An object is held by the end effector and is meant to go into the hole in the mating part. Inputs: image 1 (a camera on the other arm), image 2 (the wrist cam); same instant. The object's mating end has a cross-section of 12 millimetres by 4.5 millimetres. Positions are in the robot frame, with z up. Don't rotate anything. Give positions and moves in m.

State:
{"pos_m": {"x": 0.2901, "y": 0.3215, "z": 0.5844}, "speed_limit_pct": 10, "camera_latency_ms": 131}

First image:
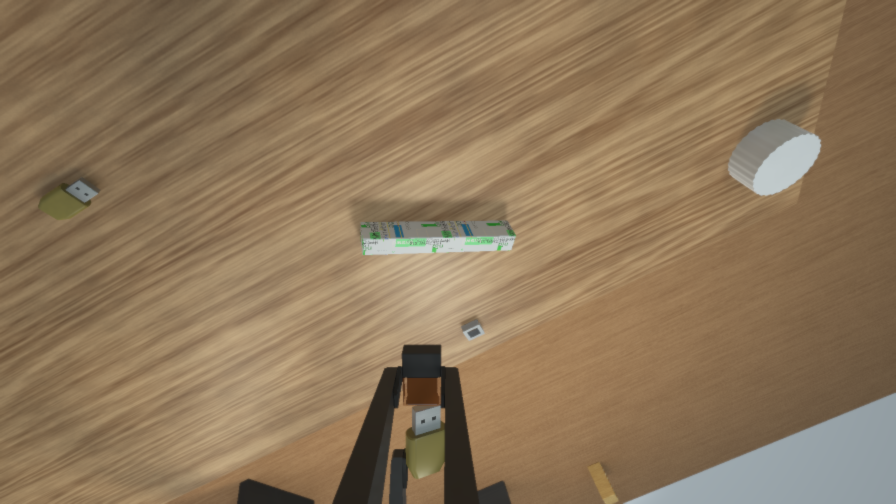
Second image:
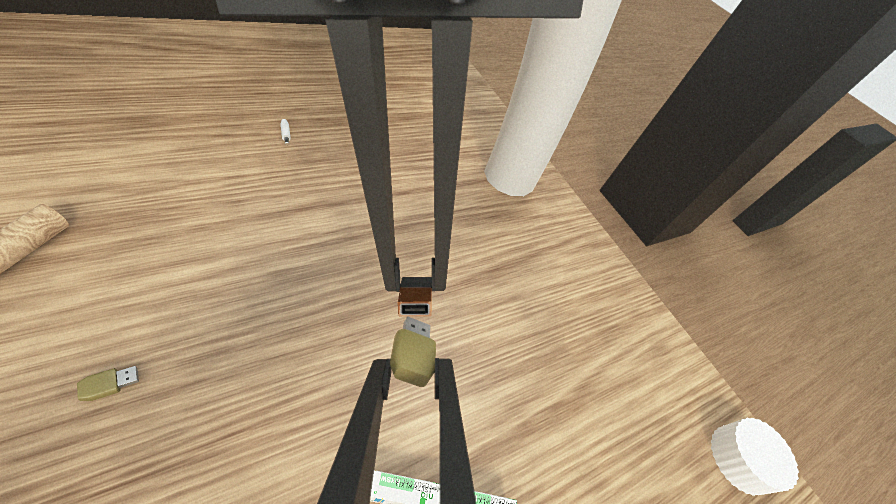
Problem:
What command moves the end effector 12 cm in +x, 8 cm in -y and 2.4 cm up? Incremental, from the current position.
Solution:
{"x": 0.1200, "y": -0.0800, "z": 0.0240}
